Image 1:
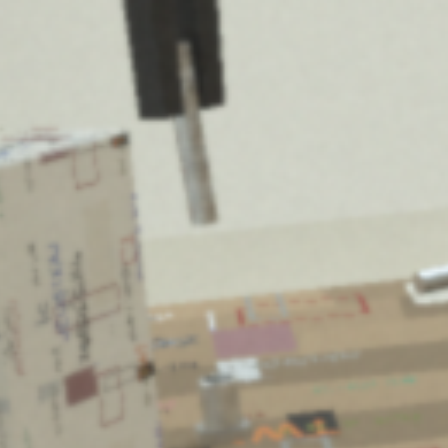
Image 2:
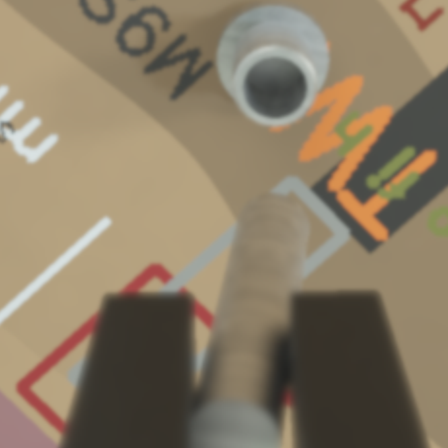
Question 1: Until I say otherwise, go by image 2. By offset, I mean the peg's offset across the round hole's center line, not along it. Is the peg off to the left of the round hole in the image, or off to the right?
It's off to the left.
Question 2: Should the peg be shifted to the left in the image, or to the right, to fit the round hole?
It should be shifted to the right.
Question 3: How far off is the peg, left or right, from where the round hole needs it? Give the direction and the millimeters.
1 mm left
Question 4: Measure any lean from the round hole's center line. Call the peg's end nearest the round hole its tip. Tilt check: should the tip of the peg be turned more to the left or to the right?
left
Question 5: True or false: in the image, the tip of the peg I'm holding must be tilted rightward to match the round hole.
False
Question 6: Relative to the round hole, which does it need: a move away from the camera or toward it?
toward
